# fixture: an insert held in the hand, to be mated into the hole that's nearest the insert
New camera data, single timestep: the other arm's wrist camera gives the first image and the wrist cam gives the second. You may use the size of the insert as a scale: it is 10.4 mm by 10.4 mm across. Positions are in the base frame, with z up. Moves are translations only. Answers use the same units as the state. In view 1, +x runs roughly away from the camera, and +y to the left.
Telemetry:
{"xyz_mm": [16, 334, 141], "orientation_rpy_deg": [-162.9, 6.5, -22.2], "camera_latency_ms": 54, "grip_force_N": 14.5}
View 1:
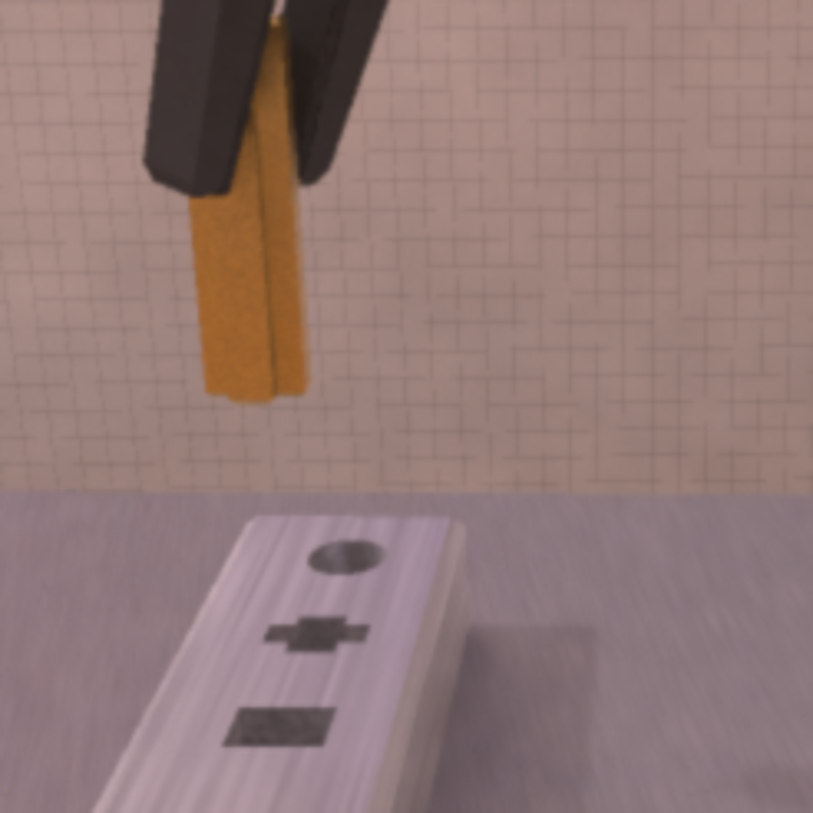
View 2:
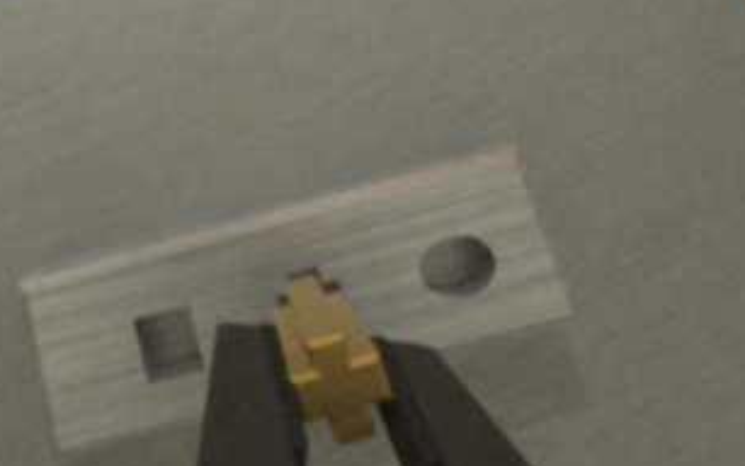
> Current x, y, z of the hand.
[16, 334, 141]
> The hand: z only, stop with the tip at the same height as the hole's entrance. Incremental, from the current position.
[0, 0, -27]
